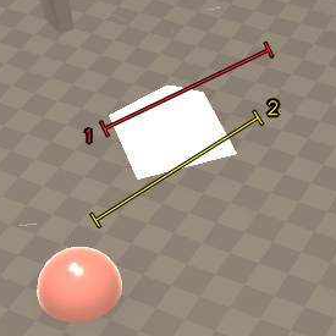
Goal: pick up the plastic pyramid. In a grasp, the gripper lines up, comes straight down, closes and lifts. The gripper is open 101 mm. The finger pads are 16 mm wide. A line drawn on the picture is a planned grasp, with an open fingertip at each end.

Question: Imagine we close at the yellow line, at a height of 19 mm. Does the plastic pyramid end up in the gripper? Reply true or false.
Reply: false
